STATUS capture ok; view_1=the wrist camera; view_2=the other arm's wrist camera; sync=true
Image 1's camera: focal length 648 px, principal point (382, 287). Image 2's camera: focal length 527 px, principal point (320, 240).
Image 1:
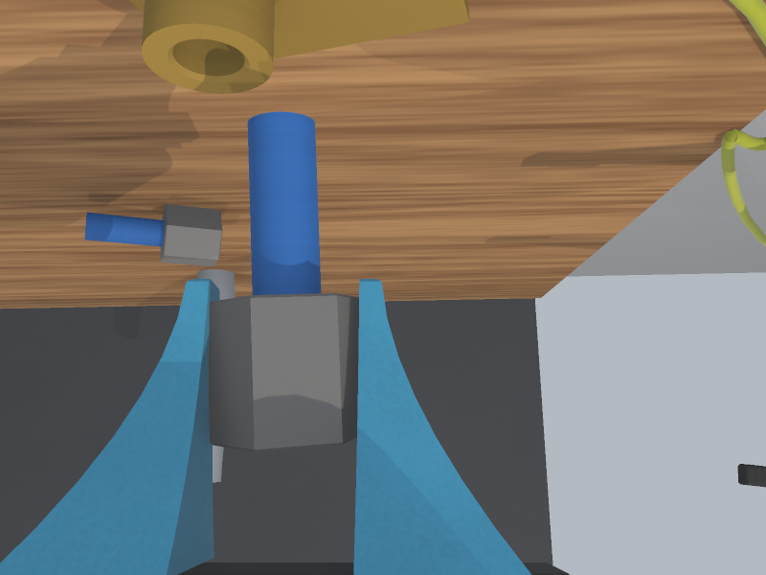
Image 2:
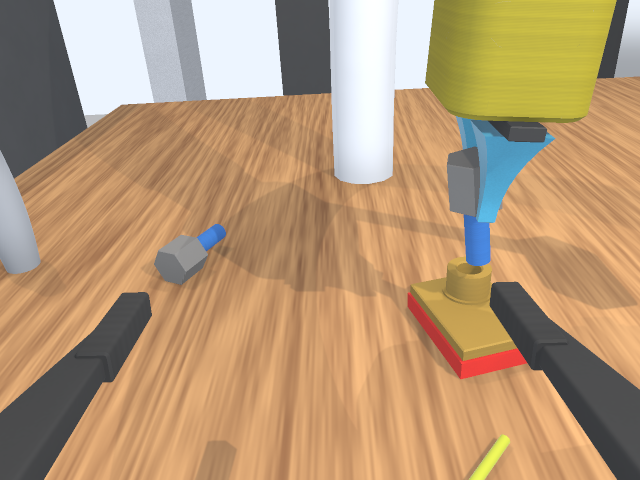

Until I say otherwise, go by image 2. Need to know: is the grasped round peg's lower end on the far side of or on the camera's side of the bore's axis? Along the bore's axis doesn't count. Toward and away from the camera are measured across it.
Camera's side
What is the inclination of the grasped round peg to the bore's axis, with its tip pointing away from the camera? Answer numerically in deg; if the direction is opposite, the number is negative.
3
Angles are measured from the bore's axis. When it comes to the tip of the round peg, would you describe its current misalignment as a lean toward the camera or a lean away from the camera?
Away
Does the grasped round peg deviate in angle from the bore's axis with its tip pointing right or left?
Right
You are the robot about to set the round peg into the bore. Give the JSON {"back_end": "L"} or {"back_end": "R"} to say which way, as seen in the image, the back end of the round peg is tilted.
{"back_end": "L"}
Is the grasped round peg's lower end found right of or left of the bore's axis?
Right
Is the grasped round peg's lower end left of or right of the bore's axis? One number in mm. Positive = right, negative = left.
4.3
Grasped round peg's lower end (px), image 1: (281, 123)
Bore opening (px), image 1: (209, 62)
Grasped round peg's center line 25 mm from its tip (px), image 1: (285, 253)
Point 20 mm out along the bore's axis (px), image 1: (205, 157)
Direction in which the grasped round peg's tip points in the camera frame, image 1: [-0.04, -1.00, 0.09]
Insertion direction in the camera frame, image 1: [-0.02, -0.98, 0.21]
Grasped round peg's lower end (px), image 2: (478, 259)
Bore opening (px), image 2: (469, 267)
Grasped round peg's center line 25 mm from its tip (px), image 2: (476, 219)
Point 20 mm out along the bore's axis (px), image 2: (472, 236)
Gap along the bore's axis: 13.6 mm
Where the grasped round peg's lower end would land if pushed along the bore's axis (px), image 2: (476, 280)
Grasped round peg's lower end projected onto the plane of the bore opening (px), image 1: (282, 59)
